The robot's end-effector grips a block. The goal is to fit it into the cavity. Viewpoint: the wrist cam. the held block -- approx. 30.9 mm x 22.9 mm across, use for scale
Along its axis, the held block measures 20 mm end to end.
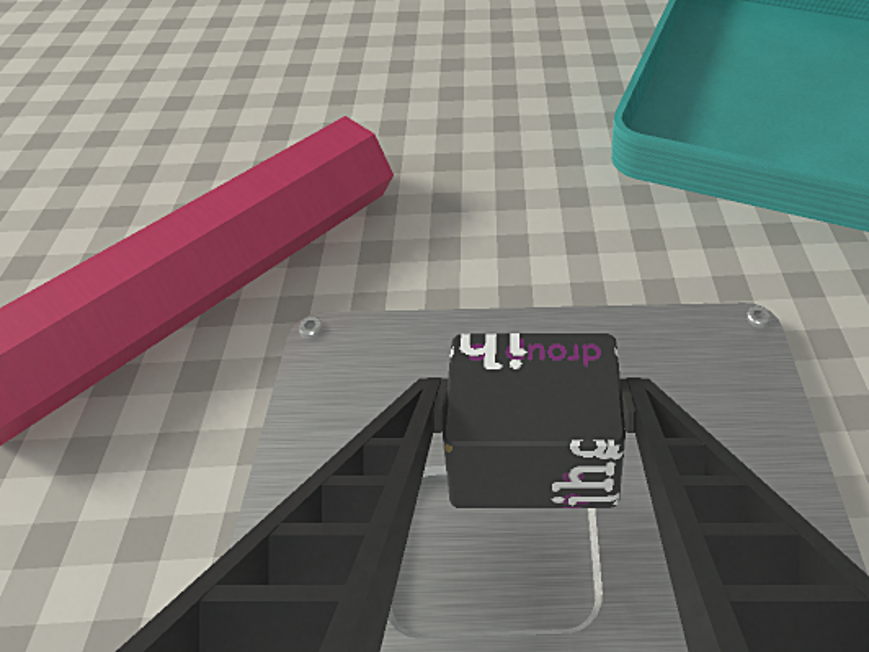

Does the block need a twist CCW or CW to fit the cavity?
It needs a 2° twist CCW.
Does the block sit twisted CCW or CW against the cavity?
It sits twisted 2° CW.
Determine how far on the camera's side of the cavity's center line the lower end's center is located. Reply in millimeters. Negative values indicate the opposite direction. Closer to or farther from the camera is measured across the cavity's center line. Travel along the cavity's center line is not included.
-5.0
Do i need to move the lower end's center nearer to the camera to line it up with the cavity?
Yes
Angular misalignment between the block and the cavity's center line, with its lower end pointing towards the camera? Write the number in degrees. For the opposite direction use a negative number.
-1
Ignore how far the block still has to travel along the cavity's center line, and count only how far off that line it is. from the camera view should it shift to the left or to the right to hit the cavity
to the left
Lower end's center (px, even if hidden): (534, 450)
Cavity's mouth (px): (494, 542)
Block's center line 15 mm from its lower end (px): (534, 402)
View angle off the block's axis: 32°
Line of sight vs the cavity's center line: 28°
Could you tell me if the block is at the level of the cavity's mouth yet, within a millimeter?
No
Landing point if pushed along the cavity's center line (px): (534, 516)
